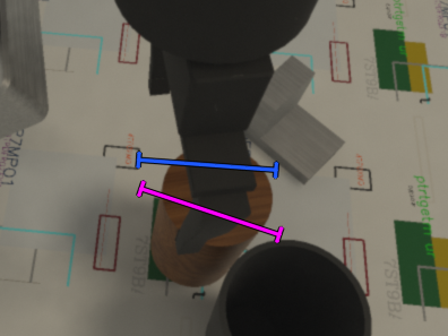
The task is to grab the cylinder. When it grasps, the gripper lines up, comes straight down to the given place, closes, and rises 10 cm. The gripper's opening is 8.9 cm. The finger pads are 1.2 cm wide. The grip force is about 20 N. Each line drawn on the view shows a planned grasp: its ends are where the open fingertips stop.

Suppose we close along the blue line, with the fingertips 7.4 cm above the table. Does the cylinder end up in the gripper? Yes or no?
No
